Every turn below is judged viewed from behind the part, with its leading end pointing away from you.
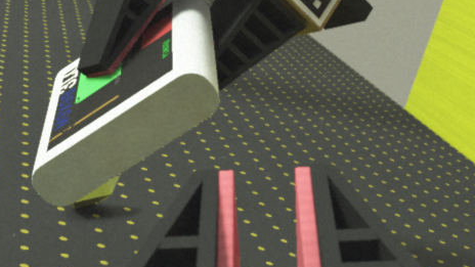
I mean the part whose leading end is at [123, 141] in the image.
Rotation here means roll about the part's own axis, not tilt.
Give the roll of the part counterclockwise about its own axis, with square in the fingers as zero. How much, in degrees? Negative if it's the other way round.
+10
